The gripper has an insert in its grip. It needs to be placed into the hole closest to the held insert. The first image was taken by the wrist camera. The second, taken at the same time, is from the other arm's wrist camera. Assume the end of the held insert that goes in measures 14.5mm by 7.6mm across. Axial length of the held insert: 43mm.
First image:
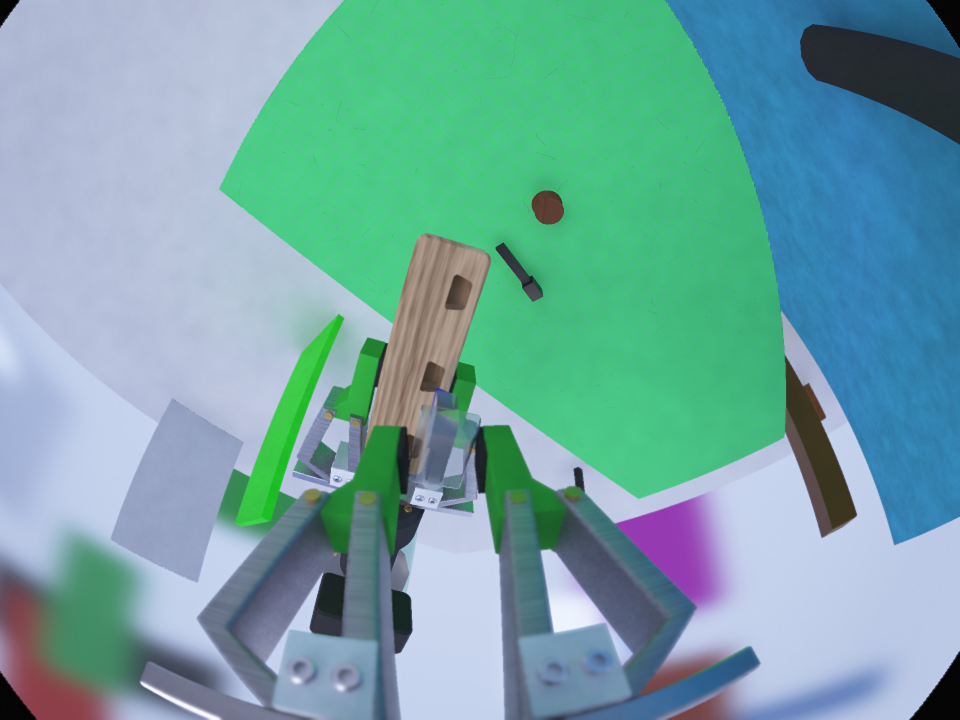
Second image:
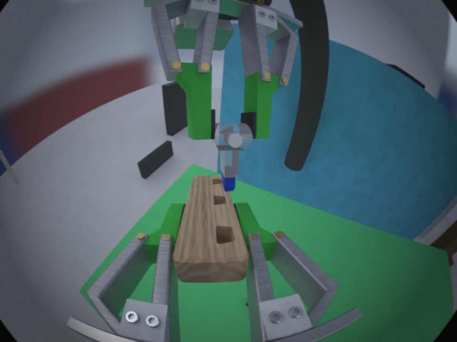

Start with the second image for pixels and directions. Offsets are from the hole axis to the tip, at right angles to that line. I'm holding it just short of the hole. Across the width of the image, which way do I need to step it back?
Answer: To the left.
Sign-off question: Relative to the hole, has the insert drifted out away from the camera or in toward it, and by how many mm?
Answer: In toward the camera, 4.2 mm
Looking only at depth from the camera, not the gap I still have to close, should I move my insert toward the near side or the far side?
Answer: Toward the far side.
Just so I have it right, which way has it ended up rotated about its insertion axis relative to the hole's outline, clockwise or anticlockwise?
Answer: Anticlockwise
